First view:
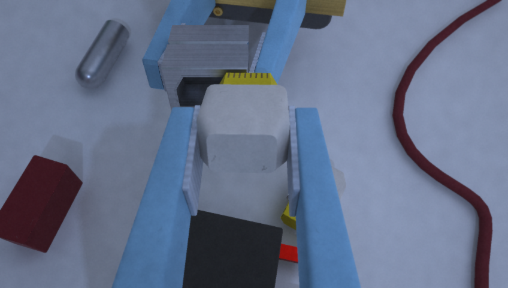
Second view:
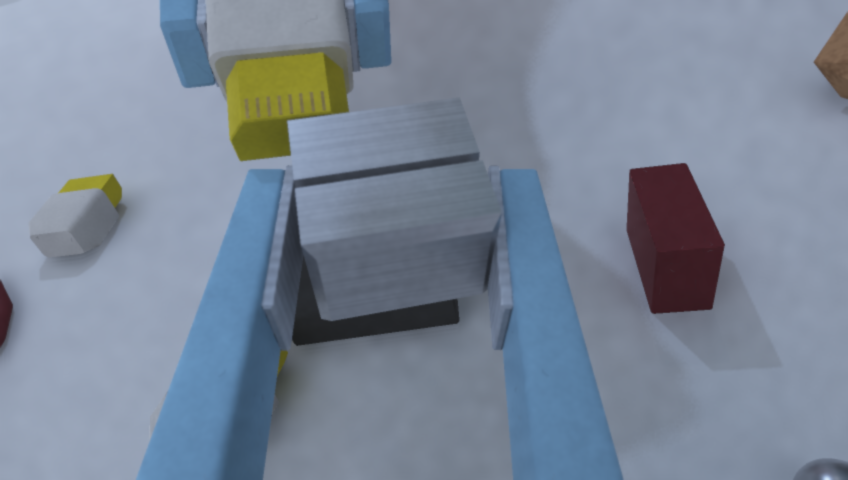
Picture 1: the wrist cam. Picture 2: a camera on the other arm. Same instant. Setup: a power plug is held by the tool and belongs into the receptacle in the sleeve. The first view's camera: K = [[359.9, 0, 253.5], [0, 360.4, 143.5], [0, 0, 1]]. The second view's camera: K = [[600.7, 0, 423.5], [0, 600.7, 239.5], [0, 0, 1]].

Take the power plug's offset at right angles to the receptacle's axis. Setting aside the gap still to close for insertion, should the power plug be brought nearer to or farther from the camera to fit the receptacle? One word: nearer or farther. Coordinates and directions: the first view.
farther
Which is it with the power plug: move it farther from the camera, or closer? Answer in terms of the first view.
Move it farther from the camera, 5 mm.
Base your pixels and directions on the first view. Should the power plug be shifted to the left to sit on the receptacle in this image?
Yes
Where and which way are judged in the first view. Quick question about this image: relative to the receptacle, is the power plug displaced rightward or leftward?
It's displaced rightward.
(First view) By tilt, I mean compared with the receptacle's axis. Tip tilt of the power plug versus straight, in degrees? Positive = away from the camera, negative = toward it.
+15°
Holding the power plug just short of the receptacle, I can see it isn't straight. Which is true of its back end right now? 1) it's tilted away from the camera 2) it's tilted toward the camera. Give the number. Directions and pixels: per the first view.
2
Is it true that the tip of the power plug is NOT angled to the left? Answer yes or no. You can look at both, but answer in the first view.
yes
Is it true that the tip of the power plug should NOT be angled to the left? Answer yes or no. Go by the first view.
no
